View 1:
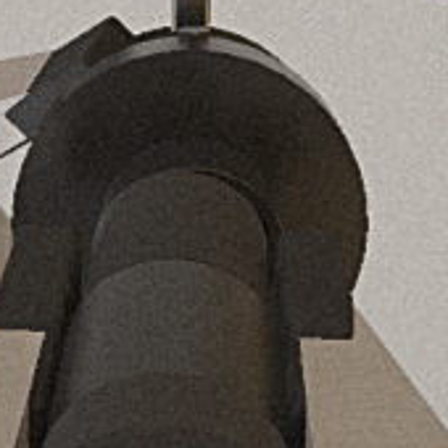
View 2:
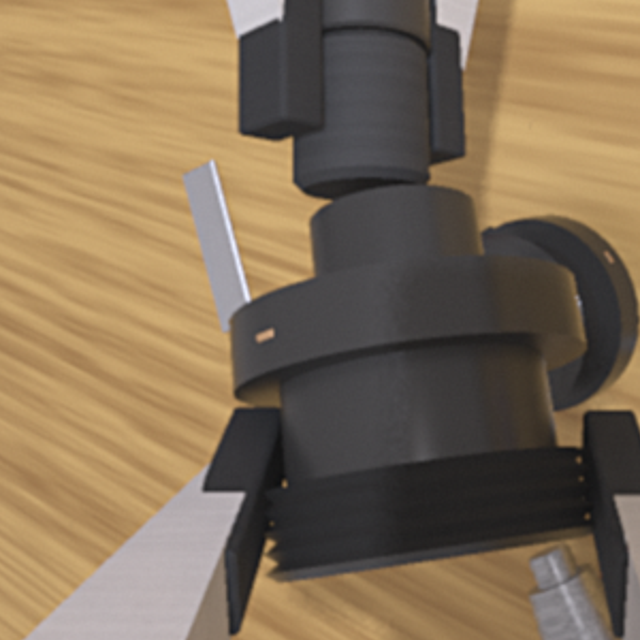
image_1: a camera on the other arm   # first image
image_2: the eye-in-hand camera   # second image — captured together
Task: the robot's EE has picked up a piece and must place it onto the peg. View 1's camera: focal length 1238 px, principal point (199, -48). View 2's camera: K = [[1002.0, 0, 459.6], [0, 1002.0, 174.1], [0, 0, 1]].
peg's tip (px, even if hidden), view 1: (180, 244)
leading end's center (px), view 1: (191, 263)
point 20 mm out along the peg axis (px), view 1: (184, 178)
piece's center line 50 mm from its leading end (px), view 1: (188, 163)
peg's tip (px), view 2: (362, 190)
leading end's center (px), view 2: (392, 214)
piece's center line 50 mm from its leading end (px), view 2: (431, 526)
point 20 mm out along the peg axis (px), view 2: (365, 307)
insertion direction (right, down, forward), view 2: [-0.04, -0.98, 0.22]
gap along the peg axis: 5 mm
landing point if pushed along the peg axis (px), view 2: (391, 185)
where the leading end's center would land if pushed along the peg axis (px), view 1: (190, 281)
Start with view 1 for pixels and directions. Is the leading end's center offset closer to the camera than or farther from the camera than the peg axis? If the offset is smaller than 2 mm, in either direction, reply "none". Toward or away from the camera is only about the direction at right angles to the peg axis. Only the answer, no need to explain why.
farther
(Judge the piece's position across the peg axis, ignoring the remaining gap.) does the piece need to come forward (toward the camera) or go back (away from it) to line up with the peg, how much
forward, 6 mm
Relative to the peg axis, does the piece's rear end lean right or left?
left
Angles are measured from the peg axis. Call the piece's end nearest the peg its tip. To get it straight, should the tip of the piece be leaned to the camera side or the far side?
Lean it 9.5° to the far side.
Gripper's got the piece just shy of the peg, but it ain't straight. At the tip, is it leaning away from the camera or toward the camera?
Toward
